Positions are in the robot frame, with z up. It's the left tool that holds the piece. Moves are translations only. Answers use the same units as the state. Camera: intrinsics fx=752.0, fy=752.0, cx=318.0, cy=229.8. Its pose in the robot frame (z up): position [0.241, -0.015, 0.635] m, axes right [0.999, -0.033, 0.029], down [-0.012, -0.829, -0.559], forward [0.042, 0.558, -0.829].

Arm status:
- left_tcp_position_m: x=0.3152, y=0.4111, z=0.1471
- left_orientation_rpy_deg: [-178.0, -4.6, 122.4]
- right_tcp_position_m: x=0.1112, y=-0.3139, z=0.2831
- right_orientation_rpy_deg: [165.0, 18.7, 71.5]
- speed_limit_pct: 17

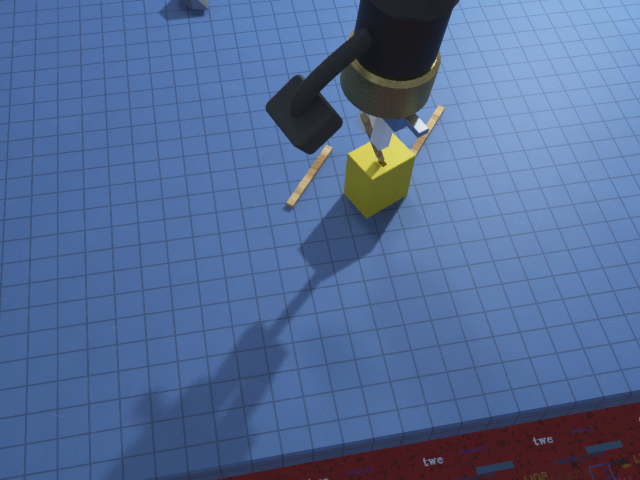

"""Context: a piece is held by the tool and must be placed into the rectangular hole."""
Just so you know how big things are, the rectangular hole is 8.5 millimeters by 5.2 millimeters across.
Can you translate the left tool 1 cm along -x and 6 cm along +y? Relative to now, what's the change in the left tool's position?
x=-0.0100, y=0.0600, z=0.0000
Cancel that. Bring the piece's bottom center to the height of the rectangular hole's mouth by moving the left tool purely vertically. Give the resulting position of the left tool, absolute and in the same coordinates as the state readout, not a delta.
x=0.3152, y=0.4111, z=0.1435
